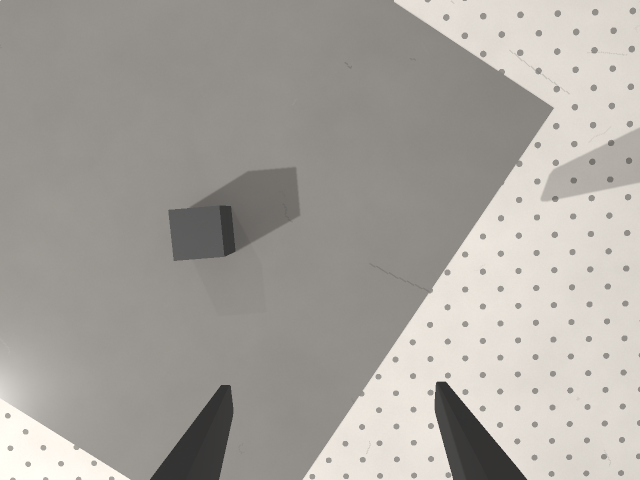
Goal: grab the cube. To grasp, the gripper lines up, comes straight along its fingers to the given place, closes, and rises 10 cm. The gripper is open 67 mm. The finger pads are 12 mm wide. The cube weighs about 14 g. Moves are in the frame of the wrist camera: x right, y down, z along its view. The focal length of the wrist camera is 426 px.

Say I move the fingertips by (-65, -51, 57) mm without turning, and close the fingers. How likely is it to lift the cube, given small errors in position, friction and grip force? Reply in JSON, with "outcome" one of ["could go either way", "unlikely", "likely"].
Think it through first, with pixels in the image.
Open fingertips: (118, 243) and (261, 239)
Their height above the table: 31 mm
Way in: clear.
Between the pads: nothing. They close 5 mm short of it.
Answer: {"outcome": "unlikely"}

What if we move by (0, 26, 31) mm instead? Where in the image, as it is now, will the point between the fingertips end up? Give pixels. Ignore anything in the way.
(330, 433)

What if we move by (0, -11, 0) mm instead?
(333, 364)

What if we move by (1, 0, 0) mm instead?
(336, 396)

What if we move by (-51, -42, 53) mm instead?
(218, 261)

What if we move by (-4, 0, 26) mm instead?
(321, 372)

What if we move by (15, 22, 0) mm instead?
(379, 463)

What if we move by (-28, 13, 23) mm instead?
(259, 408)
